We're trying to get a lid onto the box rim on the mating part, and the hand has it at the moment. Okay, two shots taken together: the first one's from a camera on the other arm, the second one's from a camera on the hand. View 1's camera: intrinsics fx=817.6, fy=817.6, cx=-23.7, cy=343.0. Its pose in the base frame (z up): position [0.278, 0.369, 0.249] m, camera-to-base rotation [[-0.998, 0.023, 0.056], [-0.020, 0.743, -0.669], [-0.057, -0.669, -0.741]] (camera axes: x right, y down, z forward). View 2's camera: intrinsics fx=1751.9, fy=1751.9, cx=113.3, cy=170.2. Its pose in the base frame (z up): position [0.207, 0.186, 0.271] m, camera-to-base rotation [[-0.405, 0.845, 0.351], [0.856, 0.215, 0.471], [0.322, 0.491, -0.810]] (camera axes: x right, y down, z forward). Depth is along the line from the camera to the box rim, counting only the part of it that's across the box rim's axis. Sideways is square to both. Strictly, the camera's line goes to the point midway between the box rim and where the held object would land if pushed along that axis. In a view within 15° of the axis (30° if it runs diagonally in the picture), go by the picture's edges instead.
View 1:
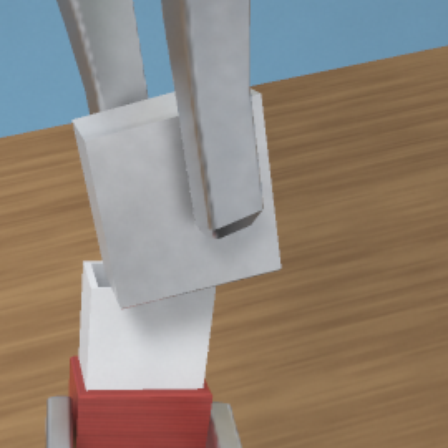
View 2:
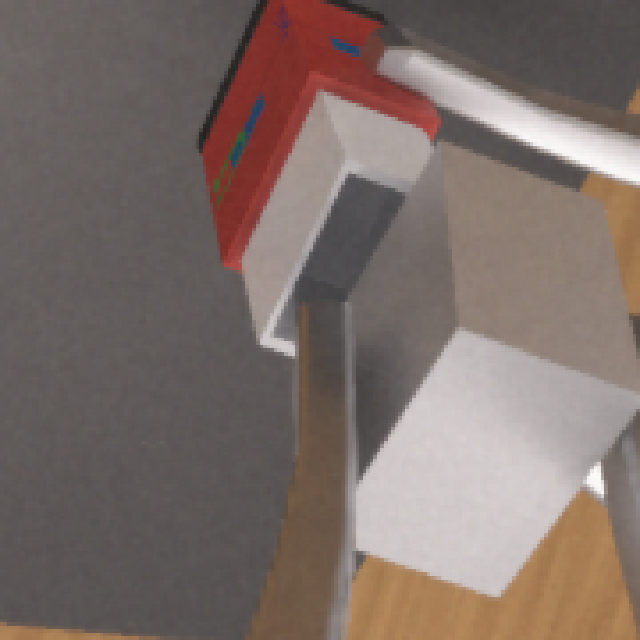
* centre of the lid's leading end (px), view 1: (187, 272)
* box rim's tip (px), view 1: (147, 273)
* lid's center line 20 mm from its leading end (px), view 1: (165, 138)
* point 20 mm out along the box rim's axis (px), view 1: (158, 144)
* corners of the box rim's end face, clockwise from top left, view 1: (83, 261), (198, 259), (216, 286), (91, 288)
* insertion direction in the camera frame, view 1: [0.02, 0.88, 0.47]
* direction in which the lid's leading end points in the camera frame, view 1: [0.26, 0.87, 0.42]
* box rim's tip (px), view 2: (358, 273)
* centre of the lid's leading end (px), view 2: (458, 269)
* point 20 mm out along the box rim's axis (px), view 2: (398, 384)
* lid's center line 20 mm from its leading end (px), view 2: (475, 431)
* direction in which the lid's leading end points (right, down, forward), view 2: [0.10, -0.55, 0.83]
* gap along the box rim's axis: 3 mm
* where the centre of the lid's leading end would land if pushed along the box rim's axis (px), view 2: (451, 255)
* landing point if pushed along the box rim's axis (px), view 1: (185, 291)
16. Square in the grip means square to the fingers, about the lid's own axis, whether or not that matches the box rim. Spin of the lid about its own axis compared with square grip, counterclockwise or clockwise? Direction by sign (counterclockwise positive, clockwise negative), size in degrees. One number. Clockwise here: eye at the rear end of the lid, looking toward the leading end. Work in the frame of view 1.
-22
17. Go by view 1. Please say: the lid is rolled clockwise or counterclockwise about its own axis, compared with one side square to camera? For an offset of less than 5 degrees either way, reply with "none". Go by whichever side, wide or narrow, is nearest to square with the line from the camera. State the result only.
counterclockwise
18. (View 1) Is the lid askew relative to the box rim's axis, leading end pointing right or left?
right
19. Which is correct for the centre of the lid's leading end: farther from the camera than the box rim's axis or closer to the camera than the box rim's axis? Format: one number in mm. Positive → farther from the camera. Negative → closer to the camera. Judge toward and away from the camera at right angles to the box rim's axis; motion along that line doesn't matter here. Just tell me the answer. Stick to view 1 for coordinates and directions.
-5
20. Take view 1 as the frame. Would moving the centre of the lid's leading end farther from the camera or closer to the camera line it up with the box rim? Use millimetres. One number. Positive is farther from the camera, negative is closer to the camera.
+5
